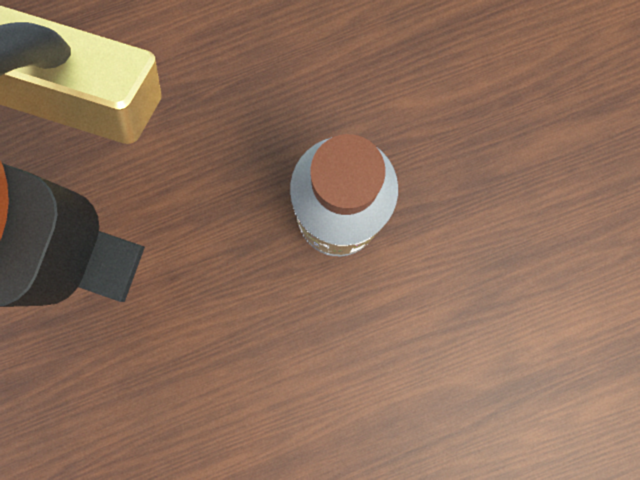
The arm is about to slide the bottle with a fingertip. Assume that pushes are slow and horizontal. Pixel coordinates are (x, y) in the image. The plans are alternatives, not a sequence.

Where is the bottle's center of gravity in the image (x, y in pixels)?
[341, 201]

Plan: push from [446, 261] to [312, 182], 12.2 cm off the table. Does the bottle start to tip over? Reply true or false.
true

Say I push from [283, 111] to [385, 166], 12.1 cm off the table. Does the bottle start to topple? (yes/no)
yes
